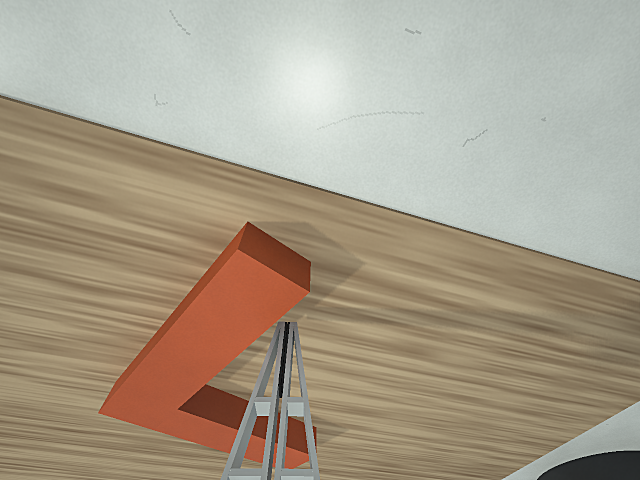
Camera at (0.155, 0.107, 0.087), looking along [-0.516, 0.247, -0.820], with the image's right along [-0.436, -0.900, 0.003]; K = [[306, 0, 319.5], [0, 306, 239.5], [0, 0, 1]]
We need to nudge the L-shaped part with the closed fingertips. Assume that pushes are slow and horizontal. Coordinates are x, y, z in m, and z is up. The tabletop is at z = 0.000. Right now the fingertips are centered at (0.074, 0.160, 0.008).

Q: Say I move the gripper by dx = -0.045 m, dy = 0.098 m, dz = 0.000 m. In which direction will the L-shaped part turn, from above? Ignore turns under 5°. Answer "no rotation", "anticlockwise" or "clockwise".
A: no rotation
